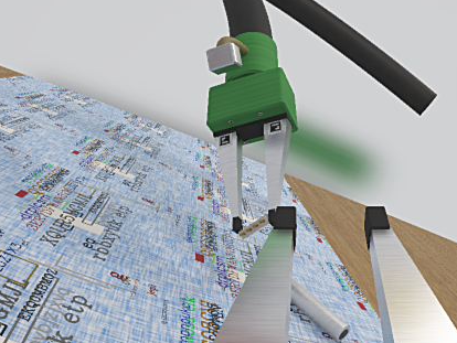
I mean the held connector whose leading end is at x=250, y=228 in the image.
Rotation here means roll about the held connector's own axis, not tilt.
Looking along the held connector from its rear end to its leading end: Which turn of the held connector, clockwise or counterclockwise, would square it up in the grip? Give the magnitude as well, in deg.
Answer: Counterclockwise, 20°
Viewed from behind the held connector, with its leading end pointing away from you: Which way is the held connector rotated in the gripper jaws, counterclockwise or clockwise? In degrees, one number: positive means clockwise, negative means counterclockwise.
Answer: 20
